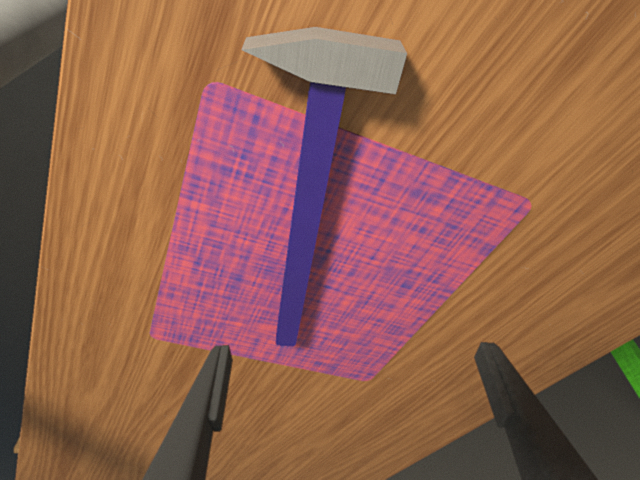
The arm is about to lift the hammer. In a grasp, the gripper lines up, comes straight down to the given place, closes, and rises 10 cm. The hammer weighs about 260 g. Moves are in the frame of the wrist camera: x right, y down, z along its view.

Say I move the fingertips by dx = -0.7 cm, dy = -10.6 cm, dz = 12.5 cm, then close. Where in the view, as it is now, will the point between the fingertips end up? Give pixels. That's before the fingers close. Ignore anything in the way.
(323, 100)

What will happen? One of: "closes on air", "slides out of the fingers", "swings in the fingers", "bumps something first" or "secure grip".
secure grip

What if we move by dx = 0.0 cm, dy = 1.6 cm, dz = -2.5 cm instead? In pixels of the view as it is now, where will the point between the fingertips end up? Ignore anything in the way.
(365, 466)

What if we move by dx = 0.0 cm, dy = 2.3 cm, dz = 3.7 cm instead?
(345, 387)

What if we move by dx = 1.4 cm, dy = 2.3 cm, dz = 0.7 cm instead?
(404, 429)
